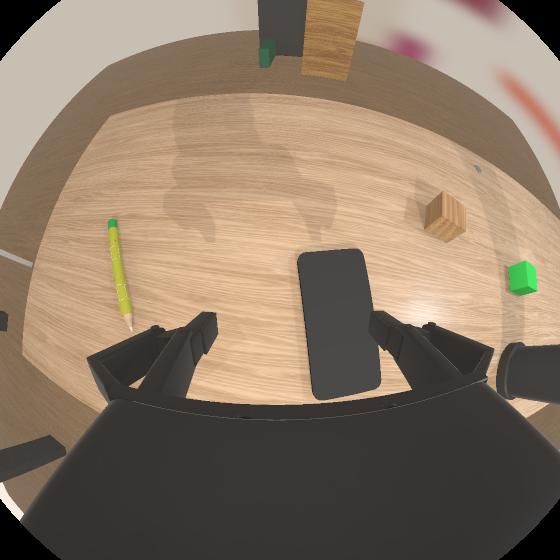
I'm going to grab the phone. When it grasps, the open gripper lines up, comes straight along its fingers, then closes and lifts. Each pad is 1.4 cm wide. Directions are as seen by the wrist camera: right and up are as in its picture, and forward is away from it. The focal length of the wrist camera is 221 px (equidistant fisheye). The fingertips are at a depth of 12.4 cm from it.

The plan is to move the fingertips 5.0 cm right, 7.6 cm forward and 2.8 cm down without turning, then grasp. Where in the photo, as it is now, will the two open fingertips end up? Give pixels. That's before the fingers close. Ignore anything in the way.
[294, 338] and [383, 333]

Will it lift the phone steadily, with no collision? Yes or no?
Yes

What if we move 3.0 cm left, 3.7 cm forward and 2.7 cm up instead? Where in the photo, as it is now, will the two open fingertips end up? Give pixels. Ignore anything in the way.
[193, 277] and [312, 277]

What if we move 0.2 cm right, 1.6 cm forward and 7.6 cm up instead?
[228, 204] and [360, 206]

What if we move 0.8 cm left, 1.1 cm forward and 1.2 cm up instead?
[210, 301] and [351, 301]

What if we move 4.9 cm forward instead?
[234, 311] and [346, 311]

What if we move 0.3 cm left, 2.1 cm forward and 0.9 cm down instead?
[222, 330] and [353, 329]

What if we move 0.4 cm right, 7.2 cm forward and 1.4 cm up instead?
[244, 292] and [343, 292]

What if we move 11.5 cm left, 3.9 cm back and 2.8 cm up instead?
[44, 275] and [141, 274]

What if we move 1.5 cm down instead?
[218, 348] and [367, 345]
